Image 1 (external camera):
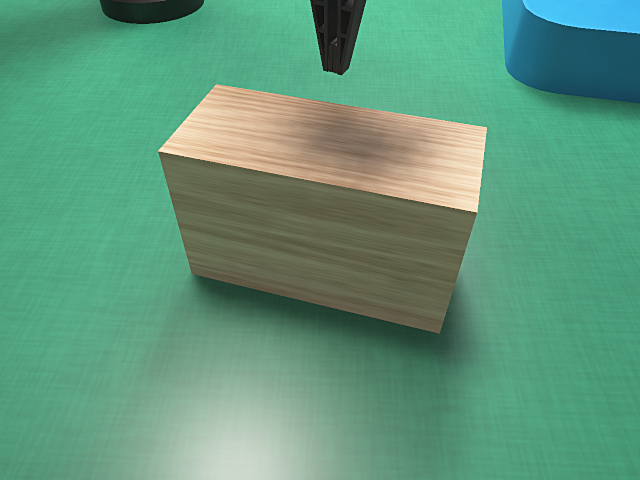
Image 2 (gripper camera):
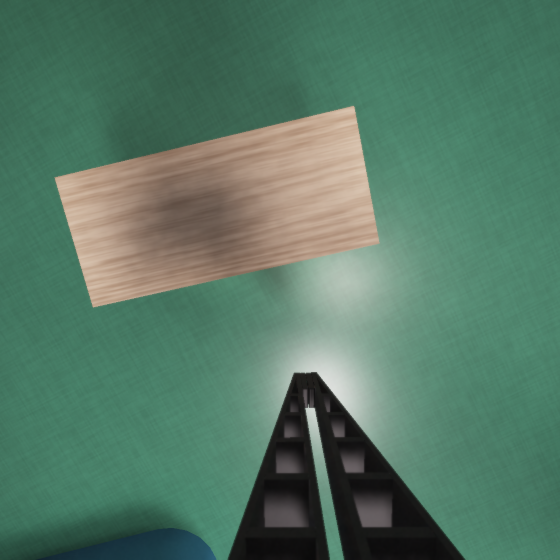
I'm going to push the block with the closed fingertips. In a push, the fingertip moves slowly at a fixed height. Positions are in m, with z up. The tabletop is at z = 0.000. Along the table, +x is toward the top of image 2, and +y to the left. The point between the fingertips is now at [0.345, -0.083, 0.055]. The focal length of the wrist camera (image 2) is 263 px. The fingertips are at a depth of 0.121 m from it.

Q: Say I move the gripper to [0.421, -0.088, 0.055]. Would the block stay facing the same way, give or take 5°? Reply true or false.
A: false

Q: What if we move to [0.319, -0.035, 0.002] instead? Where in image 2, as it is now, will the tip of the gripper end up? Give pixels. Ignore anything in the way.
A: [225, 380]

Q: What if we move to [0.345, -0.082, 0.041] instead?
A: [299, 367]

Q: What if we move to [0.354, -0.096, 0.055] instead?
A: [332, 361]

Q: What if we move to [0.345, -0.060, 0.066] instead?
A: [252, 393]

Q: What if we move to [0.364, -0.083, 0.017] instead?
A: [300, 319]

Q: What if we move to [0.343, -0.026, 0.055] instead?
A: [180, 385]

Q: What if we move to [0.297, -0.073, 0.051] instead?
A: [283, 471]
